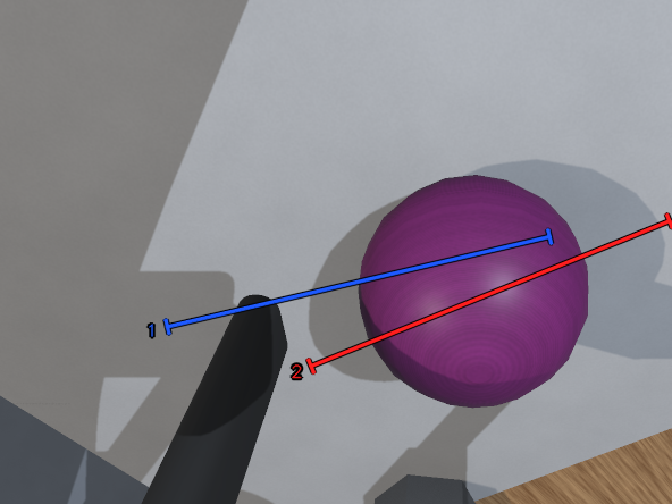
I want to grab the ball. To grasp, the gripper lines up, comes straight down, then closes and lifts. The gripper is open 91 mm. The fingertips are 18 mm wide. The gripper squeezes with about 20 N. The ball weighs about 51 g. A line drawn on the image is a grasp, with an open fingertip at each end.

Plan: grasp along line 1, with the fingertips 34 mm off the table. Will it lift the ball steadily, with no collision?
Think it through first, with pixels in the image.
Open fingertips: (167, 326) and (549, 236)
Way in: a finger hits the ball at (566, 285).
Answer: No.
